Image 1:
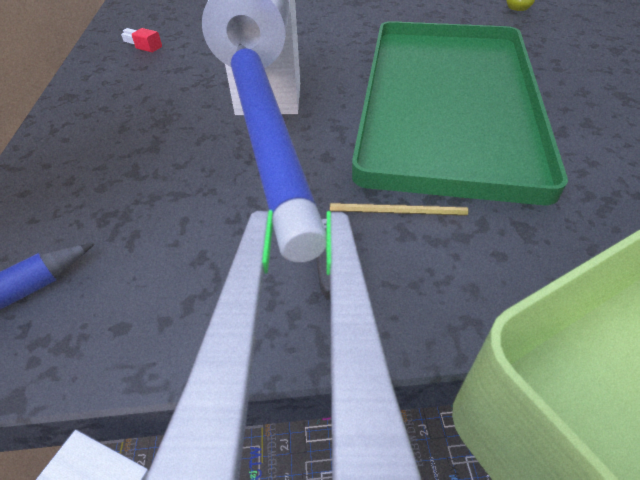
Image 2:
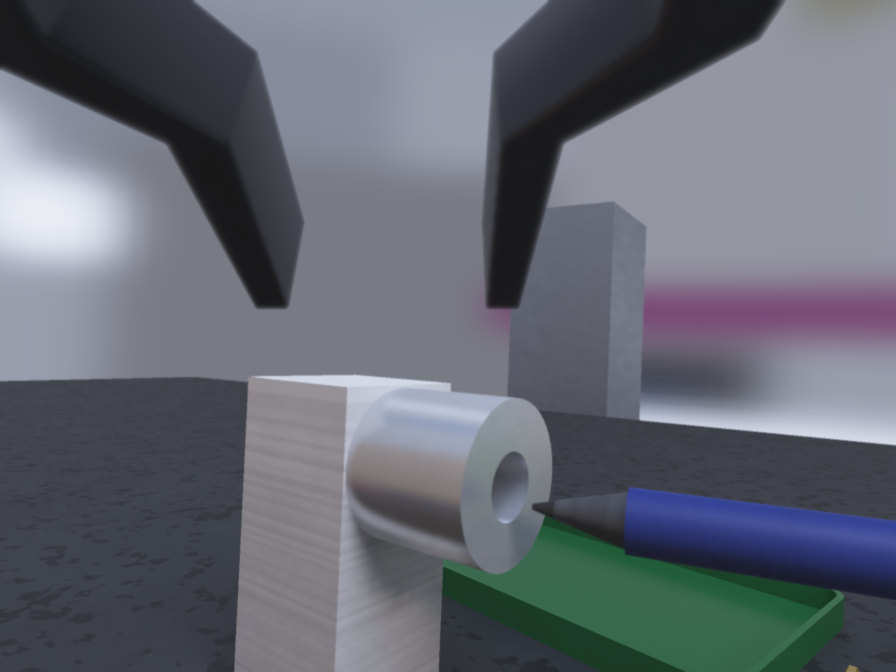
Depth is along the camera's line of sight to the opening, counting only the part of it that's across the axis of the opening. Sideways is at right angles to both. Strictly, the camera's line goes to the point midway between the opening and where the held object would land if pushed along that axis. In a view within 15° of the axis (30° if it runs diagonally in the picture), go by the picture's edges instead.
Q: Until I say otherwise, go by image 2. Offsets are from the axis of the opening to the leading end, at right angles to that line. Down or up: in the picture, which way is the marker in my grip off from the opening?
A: down
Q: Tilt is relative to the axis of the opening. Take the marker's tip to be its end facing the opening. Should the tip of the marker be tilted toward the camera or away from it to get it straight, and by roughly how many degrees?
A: Away from the camera, 15°
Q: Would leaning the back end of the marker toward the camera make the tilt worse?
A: No
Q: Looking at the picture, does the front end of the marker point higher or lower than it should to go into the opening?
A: lower
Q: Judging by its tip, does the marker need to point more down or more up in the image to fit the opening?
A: up
